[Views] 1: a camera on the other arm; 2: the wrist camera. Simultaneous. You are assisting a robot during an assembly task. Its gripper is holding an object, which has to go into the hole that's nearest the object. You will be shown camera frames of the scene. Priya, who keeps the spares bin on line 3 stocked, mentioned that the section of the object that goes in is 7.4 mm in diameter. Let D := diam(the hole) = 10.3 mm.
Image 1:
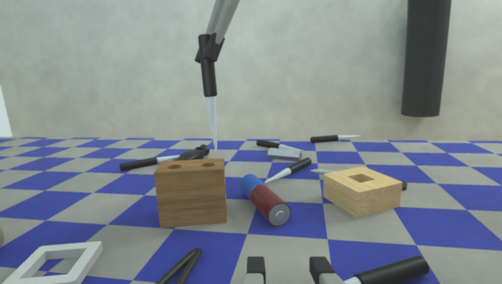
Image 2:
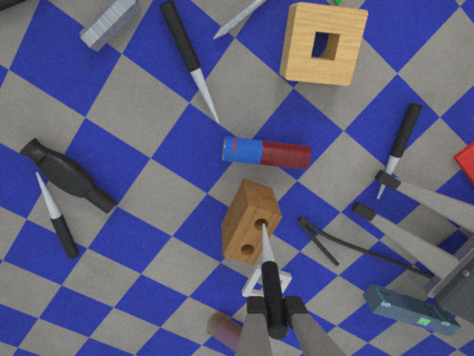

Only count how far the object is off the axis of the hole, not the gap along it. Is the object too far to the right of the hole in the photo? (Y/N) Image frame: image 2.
Y
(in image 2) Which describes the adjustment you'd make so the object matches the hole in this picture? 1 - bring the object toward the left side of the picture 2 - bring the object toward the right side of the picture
1
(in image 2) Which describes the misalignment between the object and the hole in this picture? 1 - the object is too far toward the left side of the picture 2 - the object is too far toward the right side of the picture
2
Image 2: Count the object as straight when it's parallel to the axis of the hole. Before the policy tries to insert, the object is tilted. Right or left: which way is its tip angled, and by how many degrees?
Right, 4 degrees
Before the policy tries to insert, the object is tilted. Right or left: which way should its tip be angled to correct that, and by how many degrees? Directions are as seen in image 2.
Left, 4 degrees
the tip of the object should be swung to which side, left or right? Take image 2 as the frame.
left
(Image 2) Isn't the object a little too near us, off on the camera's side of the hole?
Yes
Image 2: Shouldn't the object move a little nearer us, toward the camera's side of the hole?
No
